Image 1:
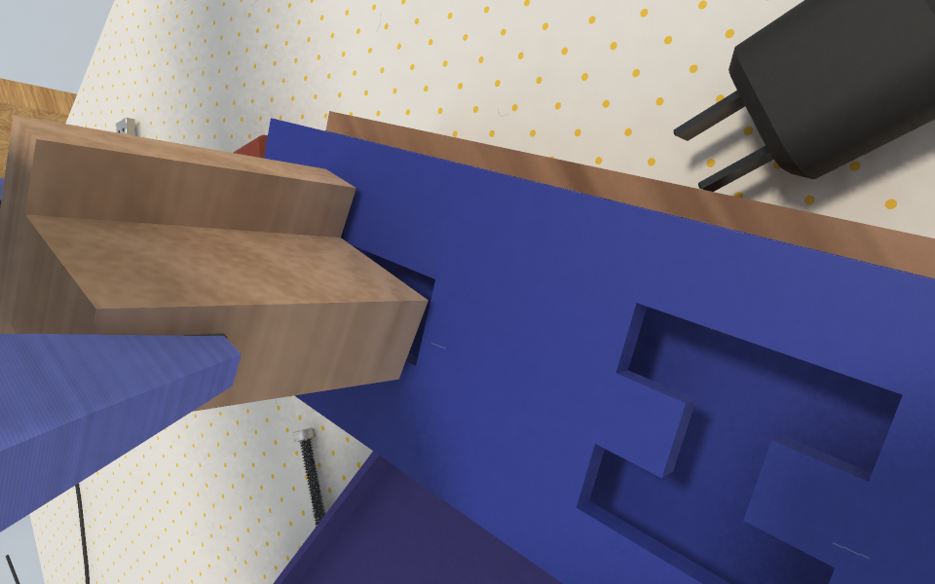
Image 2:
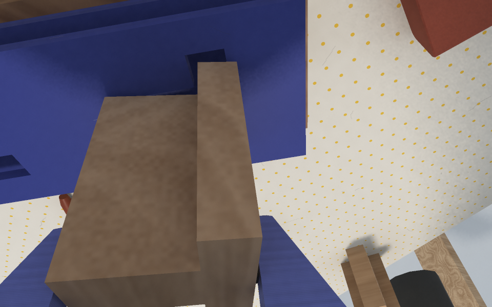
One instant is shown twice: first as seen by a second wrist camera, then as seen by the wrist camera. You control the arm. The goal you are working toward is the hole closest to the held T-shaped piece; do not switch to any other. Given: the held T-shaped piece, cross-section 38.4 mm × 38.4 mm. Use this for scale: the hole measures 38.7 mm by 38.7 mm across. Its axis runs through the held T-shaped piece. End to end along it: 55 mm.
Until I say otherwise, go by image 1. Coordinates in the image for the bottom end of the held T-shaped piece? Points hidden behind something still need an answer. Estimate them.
(352, 292)
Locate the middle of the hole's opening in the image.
(359, 292)
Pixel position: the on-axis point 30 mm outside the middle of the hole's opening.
(221, 293)
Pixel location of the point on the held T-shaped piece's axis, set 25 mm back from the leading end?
(238, 293)
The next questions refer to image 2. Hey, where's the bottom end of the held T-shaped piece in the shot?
(174, 116)
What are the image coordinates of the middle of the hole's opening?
(175, 113)
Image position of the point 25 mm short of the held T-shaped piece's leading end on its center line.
(170, 177)
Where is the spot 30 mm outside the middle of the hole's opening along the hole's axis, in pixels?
(169, 187)
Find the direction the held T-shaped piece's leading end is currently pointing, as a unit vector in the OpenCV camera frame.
[-0.10, -0.72, 0.69]
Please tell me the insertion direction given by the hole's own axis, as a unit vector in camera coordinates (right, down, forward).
[-0.10, -0.72, 0.69]
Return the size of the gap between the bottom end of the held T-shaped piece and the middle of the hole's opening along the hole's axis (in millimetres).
1.8
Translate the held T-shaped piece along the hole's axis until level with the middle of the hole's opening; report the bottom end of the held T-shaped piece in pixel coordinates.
(175, 113)
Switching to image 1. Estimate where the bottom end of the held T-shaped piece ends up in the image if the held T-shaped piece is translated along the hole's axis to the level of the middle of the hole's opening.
(359, 292)
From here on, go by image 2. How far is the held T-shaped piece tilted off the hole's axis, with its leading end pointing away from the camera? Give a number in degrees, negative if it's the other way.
0
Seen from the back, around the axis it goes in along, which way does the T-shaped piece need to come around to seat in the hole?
Counterclockwise
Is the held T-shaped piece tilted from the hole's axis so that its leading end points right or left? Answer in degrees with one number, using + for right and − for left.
0
